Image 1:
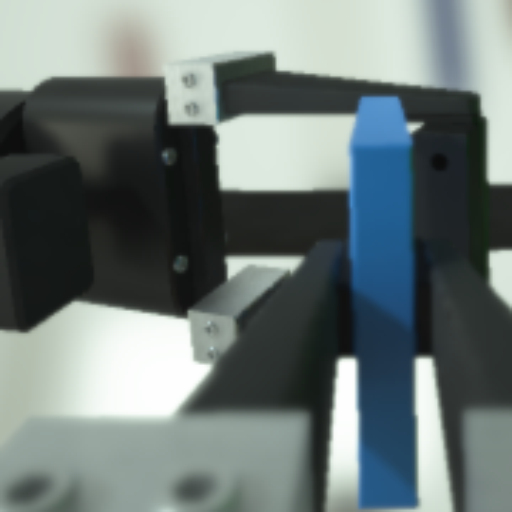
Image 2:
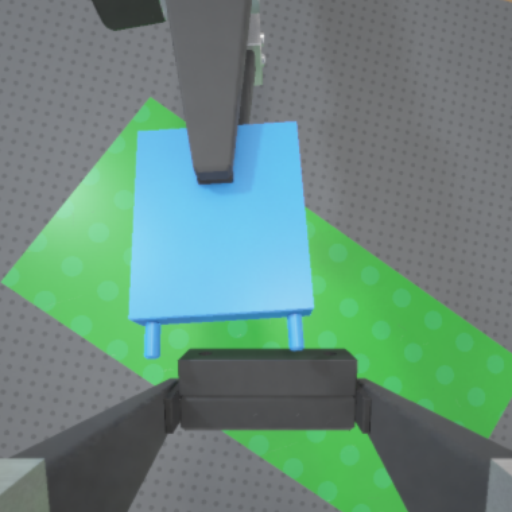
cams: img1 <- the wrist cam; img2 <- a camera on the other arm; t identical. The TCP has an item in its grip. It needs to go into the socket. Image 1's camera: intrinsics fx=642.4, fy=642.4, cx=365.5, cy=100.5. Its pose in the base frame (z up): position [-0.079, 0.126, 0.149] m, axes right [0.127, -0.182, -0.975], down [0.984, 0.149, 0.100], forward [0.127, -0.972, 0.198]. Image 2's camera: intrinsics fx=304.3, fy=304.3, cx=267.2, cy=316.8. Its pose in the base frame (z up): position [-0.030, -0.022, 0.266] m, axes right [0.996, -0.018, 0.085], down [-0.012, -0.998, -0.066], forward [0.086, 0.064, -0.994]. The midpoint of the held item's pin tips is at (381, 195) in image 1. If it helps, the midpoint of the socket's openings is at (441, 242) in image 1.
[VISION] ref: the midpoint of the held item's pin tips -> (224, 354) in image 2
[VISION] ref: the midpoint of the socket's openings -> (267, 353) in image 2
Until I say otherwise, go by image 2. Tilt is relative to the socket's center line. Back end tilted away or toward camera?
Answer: away

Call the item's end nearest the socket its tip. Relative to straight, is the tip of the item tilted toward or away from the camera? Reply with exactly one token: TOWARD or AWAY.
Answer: TOWARD

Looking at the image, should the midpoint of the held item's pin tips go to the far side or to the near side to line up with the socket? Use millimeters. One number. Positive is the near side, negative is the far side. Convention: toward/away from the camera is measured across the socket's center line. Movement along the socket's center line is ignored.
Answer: -13.2

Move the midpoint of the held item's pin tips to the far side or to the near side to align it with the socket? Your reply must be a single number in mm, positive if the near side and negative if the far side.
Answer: -13.2

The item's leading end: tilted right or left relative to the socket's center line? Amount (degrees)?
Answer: 2 degrees right

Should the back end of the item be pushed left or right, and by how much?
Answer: Right, 2°

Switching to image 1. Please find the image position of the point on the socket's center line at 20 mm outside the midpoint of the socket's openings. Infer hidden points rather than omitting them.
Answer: (417, 275)

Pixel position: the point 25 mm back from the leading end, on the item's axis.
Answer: (382, 225)

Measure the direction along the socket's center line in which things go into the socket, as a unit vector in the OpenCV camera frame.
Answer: [0.38, -0.17, 0.91]

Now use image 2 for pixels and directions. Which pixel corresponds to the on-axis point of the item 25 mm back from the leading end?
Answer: (222, 271)

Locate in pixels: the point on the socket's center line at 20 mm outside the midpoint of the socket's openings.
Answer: (267, 293)

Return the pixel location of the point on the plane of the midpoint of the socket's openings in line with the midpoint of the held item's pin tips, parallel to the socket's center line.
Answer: (224, 366)

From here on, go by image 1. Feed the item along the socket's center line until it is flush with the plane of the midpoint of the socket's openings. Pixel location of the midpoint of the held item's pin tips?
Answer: (386, 191)
